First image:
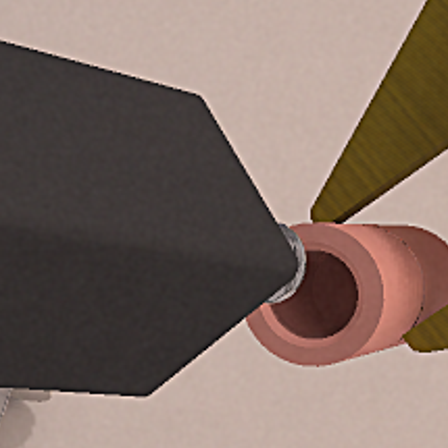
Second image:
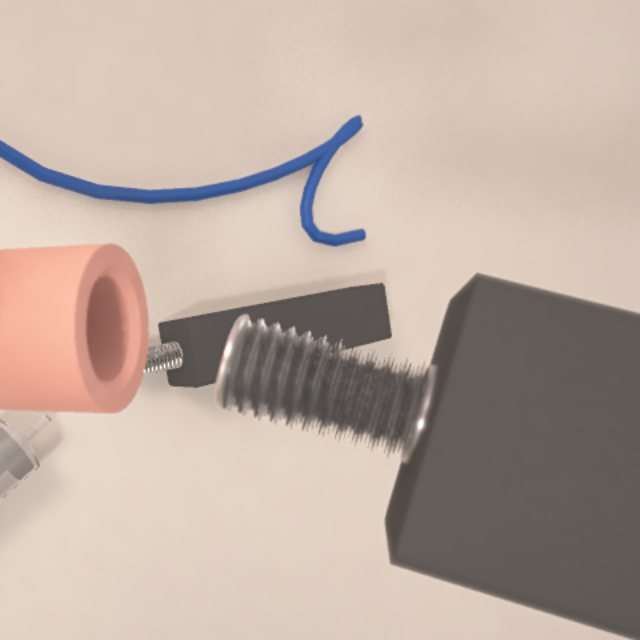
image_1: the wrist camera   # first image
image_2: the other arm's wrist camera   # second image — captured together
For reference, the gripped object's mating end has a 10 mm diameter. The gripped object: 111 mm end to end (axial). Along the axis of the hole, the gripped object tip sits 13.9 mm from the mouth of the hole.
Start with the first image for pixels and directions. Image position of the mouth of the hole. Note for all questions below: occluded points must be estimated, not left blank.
[309, 294]
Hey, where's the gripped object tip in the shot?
[272, 263]
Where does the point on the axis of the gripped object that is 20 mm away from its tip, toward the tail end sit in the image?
[163, 245]
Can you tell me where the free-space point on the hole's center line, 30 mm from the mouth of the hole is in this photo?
[222, 305]
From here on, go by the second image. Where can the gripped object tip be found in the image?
[229, 360]
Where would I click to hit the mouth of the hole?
[115, 329]
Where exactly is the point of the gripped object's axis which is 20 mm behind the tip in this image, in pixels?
[431, 417]
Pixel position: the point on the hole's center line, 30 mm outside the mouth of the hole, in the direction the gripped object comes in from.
[399, 326]
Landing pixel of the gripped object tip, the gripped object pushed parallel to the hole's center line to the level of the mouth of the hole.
[104, 359]
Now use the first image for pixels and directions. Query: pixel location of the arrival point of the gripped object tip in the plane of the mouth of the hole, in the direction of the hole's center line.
[309, 261]
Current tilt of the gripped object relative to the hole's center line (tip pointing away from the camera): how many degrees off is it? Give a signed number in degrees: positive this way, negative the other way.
-15
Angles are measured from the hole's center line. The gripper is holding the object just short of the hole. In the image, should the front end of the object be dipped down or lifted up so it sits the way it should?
up
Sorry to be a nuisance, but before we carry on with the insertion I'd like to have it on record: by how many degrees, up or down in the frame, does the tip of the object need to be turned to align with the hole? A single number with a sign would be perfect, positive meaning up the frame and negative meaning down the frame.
+8°
